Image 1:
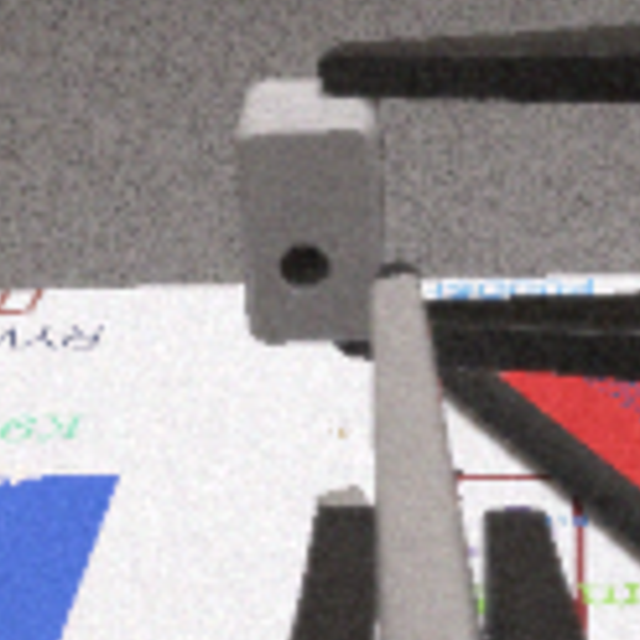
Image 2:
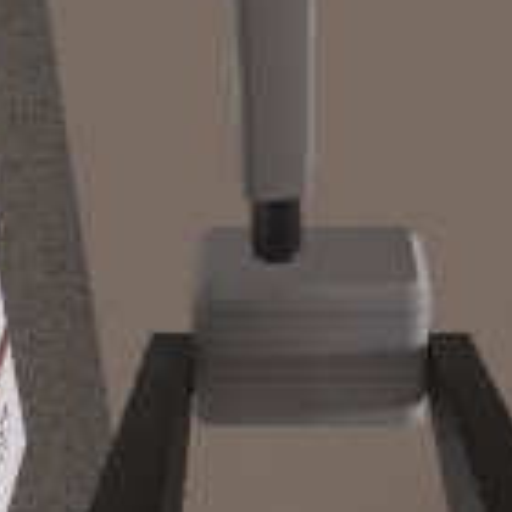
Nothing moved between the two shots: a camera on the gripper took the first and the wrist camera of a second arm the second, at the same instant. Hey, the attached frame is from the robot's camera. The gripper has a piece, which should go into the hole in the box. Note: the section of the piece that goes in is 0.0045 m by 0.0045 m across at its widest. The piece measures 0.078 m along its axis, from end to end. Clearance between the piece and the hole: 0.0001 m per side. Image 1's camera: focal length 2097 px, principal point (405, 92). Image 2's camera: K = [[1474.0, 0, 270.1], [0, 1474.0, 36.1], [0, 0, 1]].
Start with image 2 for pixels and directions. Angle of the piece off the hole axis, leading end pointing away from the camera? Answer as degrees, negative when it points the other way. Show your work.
If it were straight, the piece would be seen about 61° from end-on
It's seen about 59° from end-on
Its back end leans 61 - 59 = 2° nearer to the camera, so its leading end points further from the camera
Answer: 2
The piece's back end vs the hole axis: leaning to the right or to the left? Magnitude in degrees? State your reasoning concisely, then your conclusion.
Leading end at (276, 248)
20 mm back along its center line: (272, 58)
If it were straight, that would be at (276, 55)
The difference has a component of 3.9 px to the left
At about 10.97 px/mm, that's 3.9 / 10.97 = 0.4 mm
Its back end leans asin(0.4 / 20) = 1° that way, so its leading end points to the right
Answer: Left, 1°
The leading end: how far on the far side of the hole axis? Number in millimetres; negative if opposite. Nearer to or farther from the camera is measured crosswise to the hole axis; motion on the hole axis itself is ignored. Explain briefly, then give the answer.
Image 2: leading end at (276, 248), hole at (275, 250)
Image 1: leading end at (396, 282), hole at (305, 268)
Let g be the gap along the axis, d the offset away from image 2's camera, and s the offset to the right in image 2
s ≈ 0.0 mm
In image 2 it looks 0.1 mm out along the axis: 0.87 g + 0.49 d = 0.1
In image 1 it looks 9.0 mm across the axis (right is positive): -0.99 d - 0.17 s = 9.0
Solving: g = 5.2 mm, d = -9.1 mm
Answer: -9.1
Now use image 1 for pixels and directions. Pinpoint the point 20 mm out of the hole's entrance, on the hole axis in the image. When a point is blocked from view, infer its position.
(295, 342)
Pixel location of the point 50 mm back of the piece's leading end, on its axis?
(421, 523)
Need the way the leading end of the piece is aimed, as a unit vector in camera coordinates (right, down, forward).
[-0.04, -0.27, 0.96]
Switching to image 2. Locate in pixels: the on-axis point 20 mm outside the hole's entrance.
(276, 71)
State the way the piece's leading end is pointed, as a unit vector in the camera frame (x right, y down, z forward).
[0.02, 0.92, 0.39]
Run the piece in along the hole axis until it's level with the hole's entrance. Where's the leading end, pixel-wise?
(276, 296)
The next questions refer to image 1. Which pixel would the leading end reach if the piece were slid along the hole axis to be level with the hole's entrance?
(396, 264)
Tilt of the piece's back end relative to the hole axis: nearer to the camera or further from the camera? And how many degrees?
Further, 1°
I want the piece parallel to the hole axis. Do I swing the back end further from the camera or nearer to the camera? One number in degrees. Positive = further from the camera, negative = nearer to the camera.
-1
